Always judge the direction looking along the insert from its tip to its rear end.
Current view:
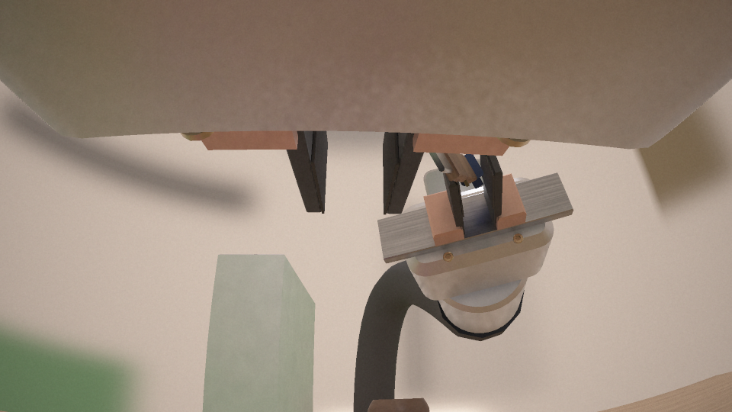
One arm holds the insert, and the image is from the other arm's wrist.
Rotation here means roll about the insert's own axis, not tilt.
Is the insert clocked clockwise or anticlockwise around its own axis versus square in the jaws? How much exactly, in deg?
anticlockwise, 15°

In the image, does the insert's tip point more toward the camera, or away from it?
toward

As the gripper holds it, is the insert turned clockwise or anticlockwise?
anticlockwise
